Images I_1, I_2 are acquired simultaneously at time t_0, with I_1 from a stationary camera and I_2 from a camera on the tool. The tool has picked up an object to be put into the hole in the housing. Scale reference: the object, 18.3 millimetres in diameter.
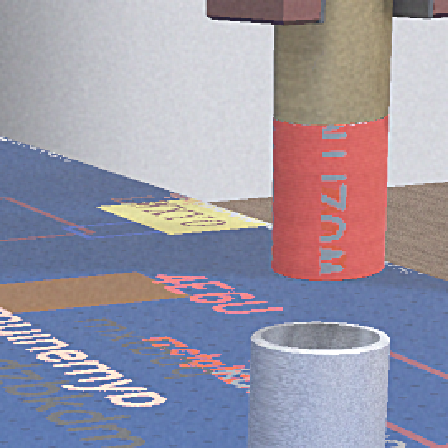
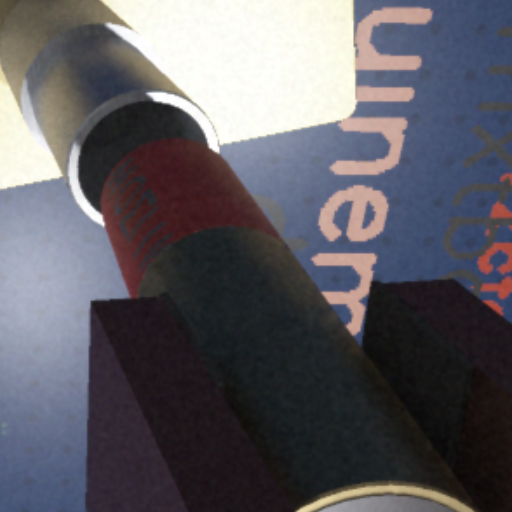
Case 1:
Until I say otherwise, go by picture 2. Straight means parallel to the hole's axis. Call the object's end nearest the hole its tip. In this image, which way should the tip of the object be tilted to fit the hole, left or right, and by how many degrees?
Left, 2.7 degrees
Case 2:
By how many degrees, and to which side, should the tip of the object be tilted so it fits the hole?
2.7° to the left
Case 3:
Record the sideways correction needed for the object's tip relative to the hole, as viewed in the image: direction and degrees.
Left, 2.7°
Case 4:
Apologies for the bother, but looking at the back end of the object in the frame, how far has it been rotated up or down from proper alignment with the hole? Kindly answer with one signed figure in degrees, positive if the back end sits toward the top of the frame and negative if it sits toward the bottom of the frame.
-2.5°
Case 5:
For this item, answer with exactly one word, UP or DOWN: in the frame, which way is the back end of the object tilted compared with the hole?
DOWN
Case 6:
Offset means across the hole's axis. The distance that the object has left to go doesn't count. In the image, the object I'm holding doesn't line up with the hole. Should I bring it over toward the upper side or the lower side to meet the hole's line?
upper
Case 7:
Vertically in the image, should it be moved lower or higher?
Higher
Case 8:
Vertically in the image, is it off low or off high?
Low
